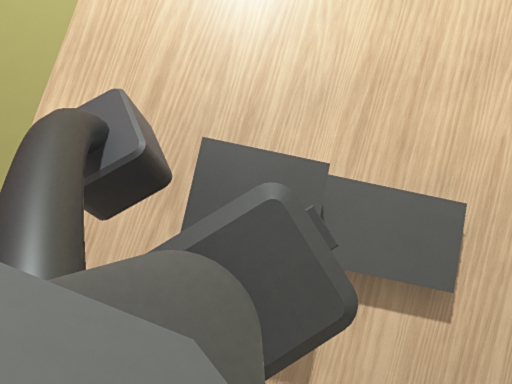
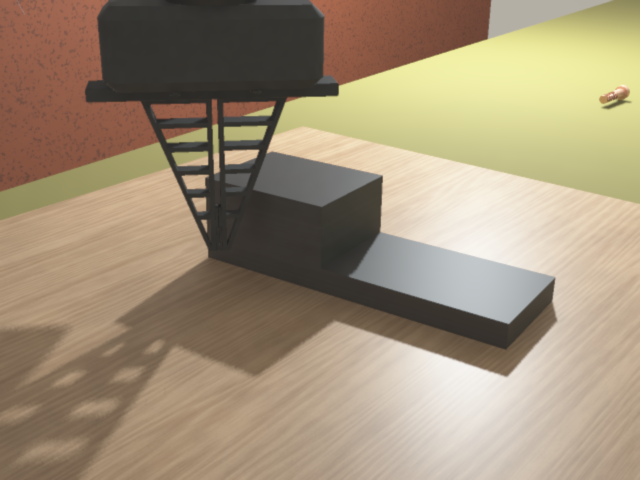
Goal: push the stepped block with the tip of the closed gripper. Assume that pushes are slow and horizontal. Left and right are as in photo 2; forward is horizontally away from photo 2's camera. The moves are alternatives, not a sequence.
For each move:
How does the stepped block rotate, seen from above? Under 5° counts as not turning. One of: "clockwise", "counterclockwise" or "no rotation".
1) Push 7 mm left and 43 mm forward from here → clockwise
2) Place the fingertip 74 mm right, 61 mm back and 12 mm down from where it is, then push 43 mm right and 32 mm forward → counterclockwise
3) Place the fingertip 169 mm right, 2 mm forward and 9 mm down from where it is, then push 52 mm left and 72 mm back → clockwise
